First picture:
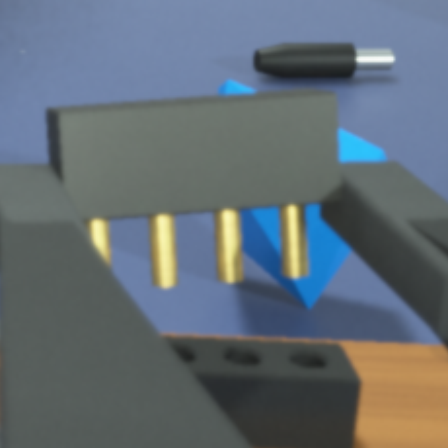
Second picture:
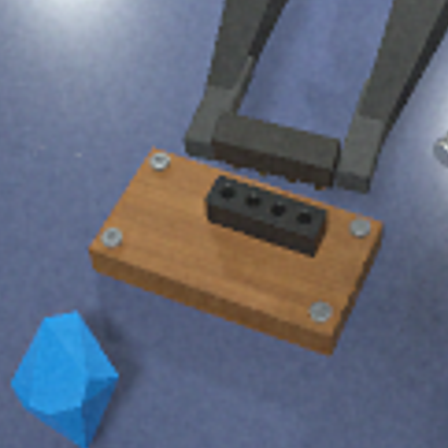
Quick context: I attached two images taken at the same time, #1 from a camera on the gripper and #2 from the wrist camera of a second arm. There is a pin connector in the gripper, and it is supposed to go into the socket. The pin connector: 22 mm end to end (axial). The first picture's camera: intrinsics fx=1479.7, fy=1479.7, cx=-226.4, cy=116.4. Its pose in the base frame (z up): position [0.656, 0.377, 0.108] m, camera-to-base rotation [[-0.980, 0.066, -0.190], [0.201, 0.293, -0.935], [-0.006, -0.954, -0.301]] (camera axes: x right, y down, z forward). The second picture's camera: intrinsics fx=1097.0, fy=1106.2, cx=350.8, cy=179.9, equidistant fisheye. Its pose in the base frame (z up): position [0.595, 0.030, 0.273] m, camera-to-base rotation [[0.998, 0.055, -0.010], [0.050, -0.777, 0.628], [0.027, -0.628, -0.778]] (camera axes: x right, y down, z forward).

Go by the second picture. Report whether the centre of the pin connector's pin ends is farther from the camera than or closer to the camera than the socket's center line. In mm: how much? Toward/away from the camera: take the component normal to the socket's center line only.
farther, 1 mm
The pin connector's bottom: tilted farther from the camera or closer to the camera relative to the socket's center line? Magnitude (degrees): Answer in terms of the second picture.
farther, 14°
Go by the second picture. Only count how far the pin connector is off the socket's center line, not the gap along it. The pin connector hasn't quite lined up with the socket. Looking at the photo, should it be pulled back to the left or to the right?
It should be pulled back to the left.
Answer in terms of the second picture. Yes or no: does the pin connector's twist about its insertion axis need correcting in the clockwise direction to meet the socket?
Yes
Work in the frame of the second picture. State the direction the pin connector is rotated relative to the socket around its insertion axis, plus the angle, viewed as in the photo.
counterclockwise, 7°
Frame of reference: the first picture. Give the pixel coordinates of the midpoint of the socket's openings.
(210, 354)
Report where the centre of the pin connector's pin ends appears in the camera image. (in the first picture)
(197, 282)
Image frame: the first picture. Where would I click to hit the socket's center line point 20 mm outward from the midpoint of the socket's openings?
(223, 206)
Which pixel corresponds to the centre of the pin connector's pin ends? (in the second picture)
(278, 175)
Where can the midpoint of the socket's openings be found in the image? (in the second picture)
(265, 204)
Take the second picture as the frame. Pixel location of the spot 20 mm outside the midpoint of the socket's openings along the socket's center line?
(263, 159)
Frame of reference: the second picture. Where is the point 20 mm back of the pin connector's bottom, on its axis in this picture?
(276, 143)
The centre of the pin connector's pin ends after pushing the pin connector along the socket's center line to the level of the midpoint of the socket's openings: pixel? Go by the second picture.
(279, 199)
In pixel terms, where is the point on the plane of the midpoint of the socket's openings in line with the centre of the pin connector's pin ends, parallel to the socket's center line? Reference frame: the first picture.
(190, 364)
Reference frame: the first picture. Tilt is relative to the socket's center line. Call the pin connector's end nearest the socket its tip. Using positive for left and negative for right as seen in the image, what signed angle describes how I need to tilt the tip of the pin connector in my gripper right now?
8°
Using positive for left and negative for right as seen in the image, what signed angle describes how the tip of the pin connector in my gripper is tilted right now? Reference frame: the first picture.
-8°
